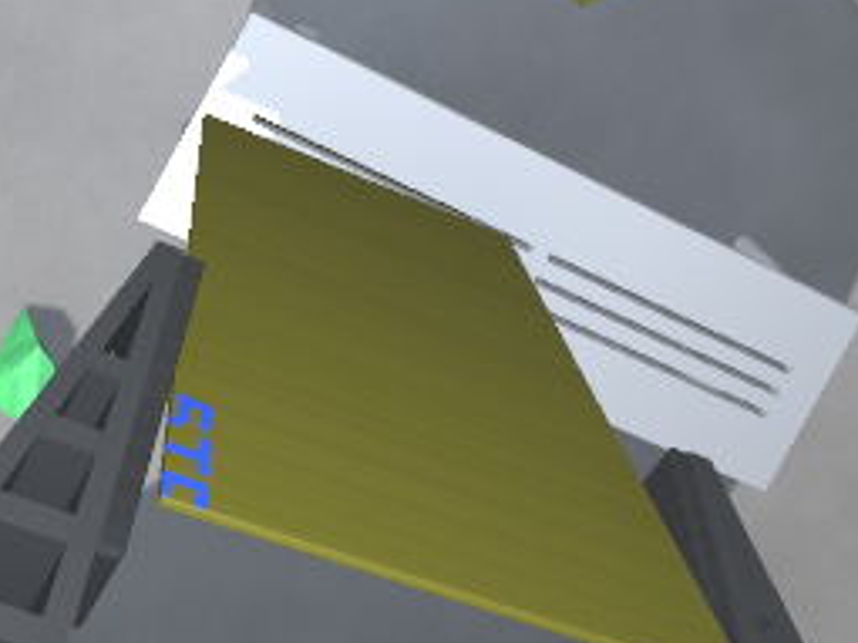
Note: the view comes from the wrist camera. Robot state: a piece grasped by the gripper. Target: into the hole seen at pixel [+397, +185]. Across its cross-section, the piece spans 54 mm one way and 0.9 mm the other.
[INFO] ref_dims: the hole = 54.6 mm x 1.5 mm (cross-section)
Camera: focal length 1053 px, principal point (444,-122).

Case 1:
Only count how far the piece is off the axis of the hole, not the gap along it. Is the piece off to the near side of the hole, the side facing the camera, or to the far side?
near
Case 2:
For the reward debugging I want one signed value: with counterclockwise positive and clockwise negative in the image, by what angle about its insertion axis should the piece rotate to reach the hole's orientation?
-3°
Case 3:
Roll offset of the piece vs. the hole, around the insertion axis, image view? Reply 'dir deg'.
ccw 3
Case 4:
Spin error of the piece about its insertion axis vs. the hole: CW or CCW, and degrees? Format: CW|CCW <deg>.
CCW 3
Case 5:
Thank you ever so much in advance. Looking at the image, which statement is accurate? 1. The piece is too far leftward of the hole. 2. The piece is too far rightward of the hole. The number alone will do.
1
